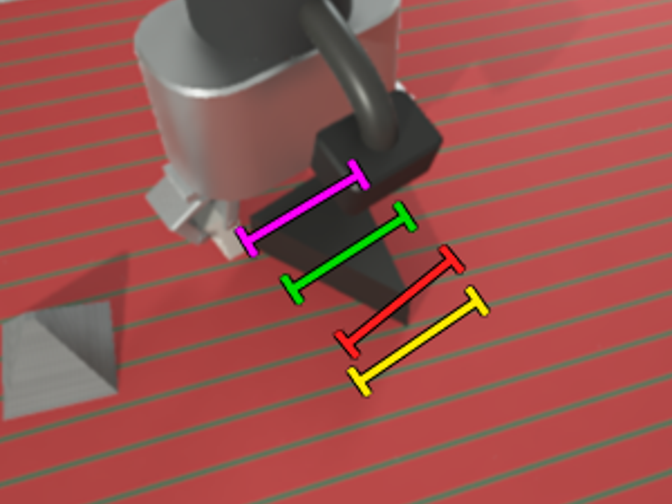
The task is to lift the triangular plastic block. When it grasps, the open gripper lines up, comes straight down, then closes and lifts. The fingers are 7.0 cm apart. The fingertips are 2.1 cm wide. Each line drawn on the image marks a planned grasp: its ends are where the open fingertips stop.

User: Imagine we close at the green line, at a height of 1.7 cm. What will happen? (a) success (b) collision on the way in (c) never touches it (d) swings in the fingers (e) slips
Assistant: a
